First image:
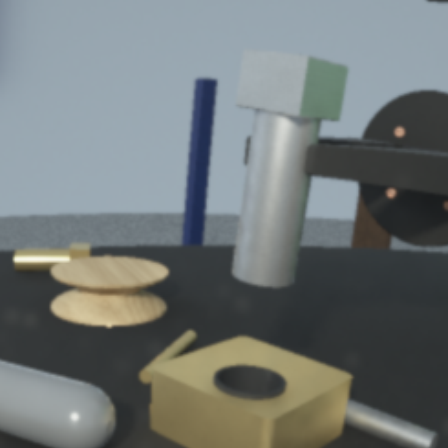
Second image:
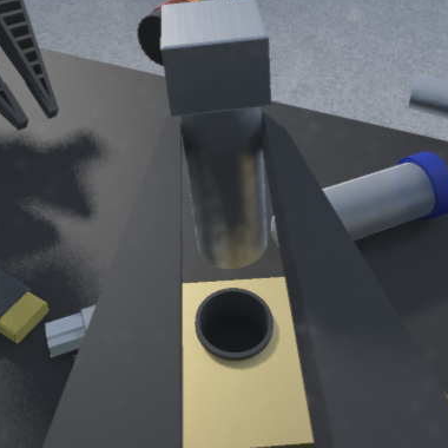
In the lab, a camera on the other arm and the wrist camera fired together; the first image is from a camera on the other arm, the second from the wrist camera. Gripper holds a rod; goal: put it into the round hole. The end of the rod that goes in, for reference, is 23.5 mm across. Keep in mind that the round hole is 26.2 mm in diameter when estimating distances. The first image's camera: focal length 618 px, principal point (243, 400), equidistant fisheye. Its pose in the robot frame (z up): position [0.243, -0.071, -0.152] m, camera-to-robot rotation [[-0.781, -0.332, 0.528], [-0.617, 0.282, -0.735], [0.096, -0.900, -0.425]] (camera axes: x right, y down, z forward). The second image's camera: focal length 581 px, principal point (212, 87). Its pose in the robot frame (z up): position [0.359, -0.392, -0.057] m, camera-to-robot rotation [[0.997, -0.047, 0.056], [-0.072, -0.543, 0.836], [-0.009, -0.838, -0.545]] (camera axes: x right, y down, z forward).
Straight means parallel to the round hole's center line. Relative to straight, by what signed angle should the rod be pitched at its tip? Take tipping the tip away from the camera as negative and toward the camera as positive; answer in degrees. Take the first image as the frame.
+4°

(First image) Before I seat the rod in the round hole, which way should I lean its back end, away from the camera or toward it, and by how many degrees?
Away from the camera, by 4 degrees.

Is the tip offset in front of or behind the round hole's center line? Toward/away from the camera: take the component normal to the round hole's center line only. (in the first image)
In front

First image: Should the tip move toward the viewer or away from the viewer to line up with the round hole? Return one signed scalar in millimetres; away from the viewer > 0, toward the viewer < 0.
0.9

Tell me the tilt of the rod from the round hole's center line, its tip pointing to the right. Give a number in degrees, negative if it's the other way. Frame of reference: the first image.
-2

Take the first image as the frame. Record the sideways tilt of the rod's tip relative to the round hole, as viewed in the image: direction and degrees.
Left, 2°
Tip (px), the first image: (263, 276)
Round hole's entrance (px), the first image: (250, 378)
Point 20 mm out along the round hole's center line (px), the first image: (255, 331)
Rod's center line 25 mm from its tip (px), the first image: (273, 211)
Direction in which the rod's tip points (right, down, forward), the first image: [-0.13, 0.86, 0.48]
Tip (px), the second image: (232, 241)
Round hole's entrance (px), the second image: (234, 320)
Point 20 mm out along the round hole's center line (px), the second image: (234, 285)
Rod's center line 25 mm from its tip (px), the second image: (226, 184)
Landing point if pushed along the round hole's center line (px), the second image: (231, 319)
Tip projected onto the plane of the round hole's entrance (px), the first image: (251, 380)
